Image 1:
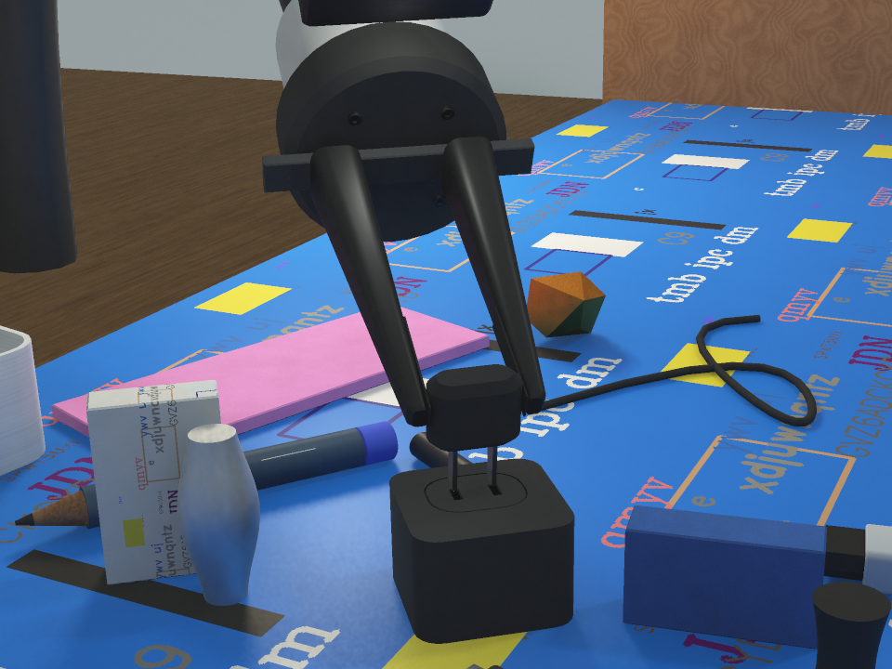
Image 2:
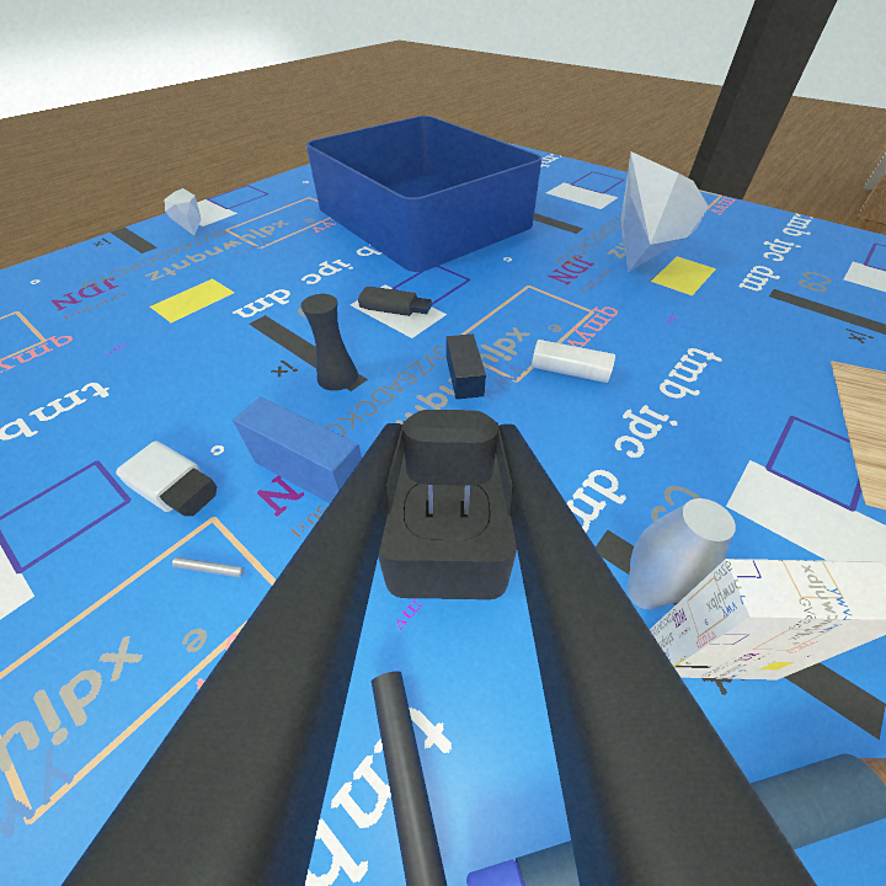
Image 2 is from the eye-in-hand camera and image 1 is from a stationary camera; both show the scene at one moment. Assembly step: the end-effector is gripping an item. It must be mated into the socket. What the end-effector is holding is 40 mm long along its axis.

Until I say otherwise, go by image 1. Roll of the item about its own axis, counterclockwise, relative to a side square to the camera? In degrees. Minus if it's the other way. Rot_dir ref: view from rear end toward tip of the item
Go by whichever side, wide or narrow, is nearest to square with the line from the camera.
15
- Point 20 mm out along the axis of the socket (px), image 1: (474, 433)
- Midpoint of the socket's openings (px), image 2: (446, 508)
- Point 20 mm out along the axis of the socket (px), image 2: (446, 476)
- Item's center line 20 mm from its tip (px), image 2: (449, 467)
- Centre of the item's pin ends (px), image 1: (472, 483)
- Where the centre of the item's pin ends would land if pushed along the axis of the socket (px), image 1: (472, 490)
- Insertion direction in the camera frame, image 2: [0.01, 0.65, 0.76]
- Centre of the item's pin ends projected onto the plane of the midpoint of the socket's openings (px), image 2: (448, 511)

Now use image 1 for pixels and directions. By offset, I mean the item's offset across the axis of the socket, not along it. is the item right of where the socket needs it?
no

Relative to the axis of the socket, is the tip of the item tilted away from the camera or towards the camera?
Away

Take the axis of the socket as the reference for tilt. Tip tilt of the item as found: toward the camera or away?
As found, the tip is tilted 10° away from the camera.

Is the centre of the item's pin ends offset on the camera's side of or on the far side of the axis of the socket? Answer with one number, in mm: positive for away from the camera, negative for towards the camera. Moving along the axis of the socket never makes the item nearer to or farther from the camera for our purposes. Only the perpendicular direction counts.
1.3
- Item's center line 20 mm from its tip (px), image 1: (473, 431)
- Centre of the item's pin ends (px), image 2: (448, 508)
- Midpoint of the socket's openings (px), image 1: (475, 491)

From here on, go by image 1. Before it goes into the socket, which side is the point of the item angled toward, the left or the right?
It's angled toward the left.

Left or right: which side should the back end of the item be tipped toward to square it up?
Left
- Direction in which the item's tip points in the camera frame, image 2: [-0.01, 0.77, 0.63]

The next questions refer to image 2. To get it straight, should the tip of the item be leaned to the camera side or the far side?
Lean it 10° to the far side.

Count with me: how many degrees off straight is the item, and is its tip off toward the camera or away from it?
10 degrees, toward the camera.
